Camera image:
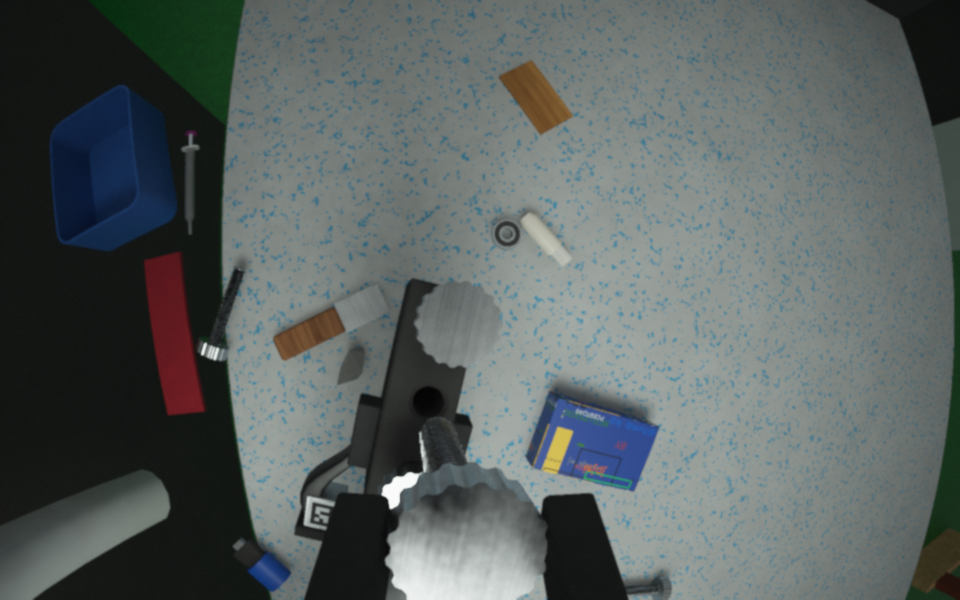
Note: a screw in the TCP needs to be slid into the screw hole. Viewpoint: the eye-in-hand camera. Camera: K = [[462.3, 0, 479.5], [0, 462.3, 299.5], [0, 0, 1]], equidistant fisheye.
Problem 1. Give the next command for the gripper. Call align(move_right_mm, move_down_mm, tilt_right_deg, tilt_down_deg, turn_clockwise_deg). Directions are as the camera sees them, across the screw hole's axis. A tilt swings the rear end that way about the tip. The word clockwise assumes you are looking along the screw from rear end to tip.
align(0.0, -4.3, 3, -1, 0)
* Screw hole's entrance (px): [428, 402]
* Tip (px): [437, 433]
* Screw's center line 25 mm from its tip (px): [443, 457]
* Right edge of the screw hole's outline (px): [445, 402]
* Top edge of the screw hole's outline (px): [428, 386]
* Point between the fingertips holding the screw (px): [465, 522]
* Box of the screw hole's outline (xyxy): [412, 386, 445, 418]
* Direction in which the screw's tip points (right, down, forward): [-0.16, 0.01, 0.99]
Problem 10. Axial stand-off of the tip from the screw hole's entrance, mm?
Hard to tell when looking along the axis: probably 24 to 43 mm. A look from the side would settle it.
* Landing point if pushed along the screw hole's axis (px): [428, 413]
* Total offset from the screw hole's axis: 4.3 mm
